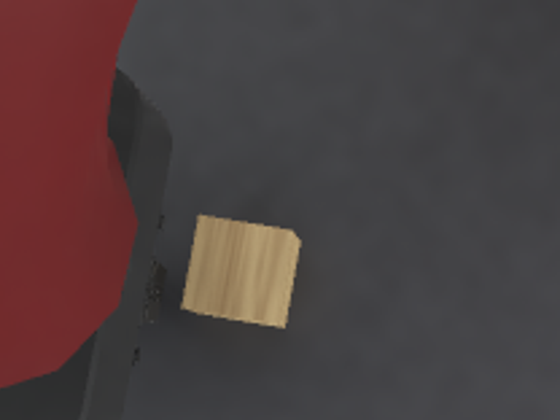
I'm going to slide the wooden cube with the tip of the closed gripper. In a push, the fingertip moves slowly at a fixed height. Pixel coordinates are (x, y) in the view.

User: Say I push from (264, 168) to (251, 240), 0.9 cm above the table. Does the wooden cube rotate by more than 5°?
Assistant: No.
